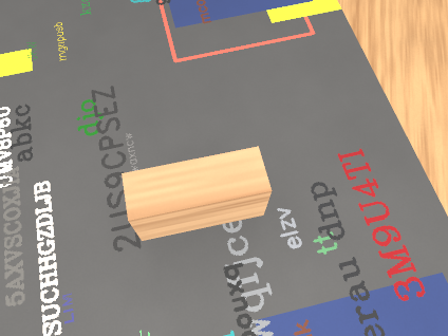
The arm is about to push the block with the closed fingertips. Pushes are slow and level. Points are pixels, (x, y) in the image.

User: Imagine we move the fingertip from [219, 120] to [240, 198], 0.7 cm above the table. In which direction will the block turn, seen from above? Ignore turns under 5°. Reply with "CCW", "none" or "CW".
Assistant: CW
